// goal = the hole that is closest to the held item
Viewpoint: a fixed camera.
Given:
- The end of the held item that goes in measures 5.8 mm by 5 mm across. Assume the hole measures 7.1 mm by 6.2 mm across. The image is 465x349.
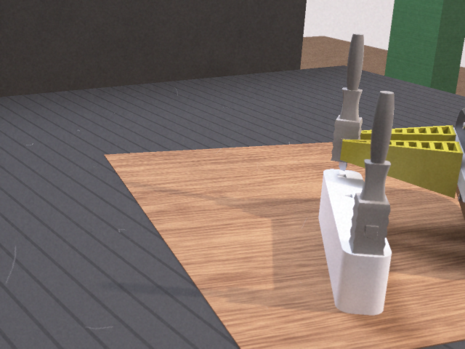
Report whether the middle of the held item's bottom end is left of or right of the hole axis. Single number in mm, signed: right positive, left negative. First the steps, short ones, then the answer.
Tip at (343, 170), hole at (342, 175)
Gap along the axis ≈ 3.0 mm
Pushed straight in, it lands at (342, 174)
Its miss has a component of 0.1 px right
Scale that way ≈ 1.57 px/mm
Offset = 0.1 / 1.57 = 0.1 mm
=> 0.1

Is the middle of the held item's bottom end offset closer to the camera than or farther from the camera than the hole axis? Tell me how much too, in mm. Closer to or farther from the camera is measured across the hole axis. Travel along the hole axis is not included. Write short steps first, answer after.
Tip at (343, 170), hole at (342, 175)
Gap along the axis ≈ 3.0 mm
Pushed straight in, it lands at (342, 174)
Its miss has a component of 0.7 px farther from the camera
Scale that way ≈ 0.49 px/mm
Offset = 0.7 / 0.49 = 1.4 mm
=> Farther, 1.4 mm

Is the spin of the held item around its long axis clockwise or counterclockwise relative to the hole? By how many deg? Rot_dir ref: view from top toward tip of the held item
Hard to tell from this view: probably between 23° clockwise and 29° counterclockwise. A closer look or another angle would help.

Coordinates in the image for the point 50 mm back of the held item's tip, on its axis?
(351, 94)

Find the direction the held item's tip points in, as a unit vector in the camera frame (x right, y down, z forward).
[-0.05, 0.94, 0.33]

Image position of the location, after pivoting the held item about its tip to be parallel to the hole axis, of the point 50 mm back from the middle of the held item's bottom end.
(352, 94)
